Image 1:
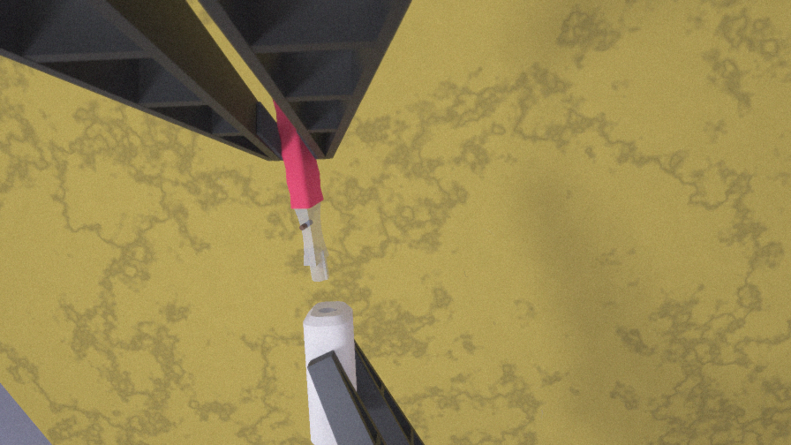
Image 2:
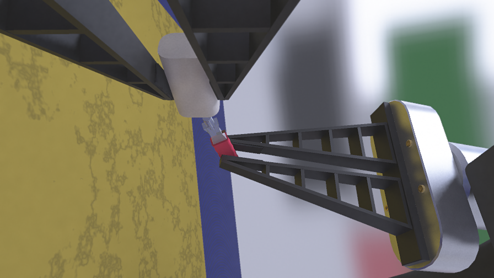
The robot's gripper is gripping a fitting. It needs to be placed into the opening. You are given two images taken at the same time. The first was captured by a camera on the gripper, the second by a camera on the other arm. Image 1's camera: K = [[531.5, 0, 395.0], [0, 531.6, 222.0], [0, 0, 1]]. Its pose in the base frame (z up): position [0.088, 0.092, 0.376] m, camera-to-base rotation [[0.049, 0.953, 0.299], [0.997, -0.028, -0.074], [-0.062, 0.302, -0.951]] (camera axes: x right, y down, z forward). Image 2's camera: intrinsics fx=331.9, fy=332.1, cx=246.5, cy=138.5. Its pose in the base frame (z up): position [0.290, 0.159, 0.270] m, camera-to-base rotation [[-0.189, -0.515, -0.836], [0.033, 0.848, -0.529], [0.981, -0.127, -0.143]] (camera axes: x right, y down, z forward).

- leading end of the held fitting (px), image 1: (319, 278)
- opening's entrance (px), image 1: (326, 310)
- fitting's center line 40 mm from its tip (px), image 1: (299, 152)
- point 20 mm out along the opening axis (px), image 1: (322, 248)
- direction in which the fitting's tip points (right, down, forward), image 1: [0.10, 0.95, 0.30]
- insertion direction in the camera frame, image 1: [0.04, 0.99, 0.14]
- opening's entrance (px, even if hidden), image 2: (202, 107)
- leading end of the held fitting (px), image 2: (206, 117)
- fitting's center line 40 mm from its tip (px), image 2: (225, 150)
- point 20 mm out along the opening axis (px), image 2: (208, 129)
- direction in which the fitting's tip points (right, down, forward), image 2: [-0.20, -0.47, -0.86]
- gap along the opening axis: 10.4 mm
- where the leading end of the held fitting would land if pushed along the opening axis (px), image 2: (203, 105)
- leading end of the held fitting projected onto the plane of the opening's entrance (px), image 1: (321, 310)
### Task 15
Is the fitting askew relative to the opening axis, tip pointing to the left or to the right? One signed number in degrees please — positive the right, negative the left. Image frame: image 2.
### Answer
-10
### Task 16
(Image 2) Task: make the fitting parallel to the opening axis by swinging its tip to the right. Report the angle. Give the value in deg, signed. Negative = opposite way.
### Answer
+10
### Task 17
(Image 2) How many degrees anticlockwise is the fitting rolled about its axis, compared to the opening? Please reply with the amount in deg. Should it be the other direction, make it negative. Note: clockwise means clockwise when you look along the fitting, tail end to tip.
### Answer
-20
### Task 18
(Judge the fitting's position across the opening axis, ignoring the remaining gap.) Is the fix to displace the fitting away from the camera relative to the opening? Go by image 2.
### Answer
No
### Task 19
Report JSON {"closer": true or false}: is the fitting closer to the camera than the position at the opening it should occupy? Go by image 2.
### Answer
{"closer": false}
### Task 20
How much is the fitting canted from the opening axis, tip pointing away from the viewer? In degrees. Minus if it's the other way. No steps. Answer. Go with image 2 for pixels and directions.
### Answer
-1
